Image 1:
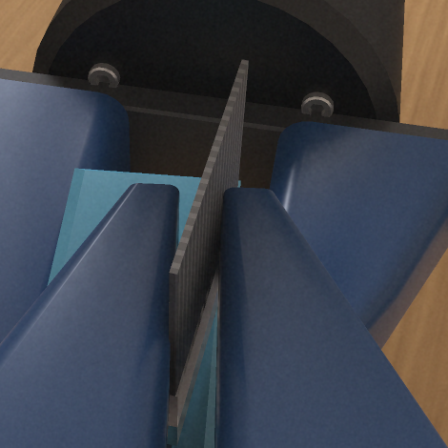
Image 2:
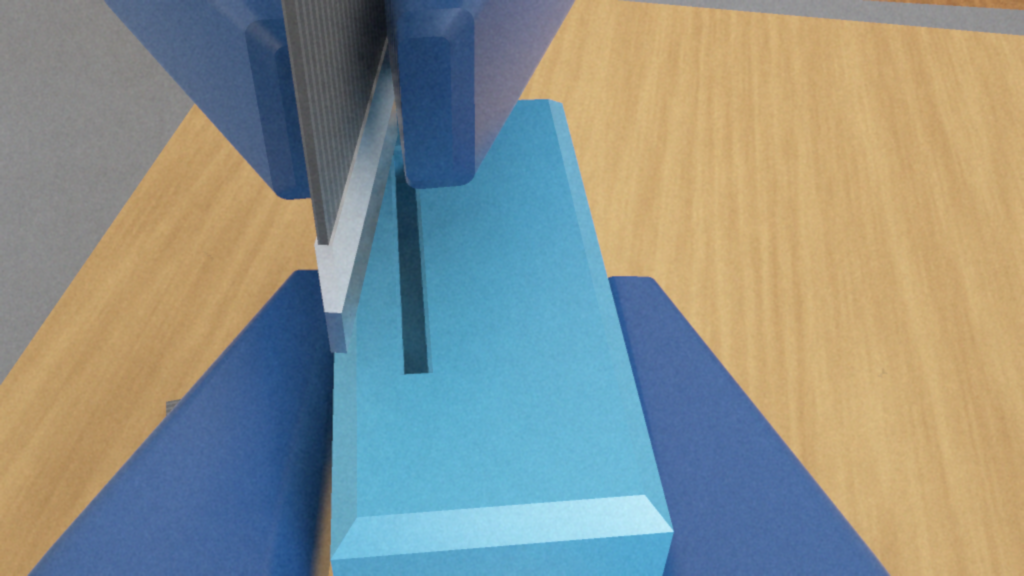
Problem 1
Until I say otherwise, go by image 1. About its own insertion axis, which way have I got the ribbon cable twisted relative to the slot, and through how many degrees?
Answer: Clockwise, through 10 degrees.
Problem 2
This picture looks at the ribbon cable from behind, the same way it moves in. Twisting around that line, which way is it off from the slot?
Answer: Clockwise.
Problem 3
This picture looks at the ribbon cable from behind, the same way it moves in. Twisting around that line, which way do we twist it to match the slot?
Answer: Counterclockwise.
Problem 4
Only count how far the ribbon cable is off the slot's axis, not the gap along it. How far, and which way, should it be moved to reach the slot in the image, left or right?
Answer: 3.1 mm left
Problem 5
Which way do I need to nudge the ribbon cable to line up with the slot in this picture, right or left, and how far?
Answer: Left, 3.1 mm
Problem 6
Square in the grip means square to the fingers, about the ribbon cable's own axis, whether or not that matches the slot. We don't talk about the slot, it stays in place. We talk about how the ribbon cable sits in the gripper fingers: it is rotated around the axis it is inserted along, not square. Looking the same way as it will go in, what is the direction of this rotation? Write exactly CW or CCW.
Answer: CW
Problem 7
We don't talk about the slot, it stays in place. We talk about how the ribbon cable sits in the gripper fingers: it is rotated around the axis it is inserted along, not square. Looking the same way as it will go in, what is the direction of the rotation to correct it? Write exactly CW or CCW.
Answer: CCW
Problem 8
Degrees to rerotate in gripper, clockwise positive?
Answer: -12°
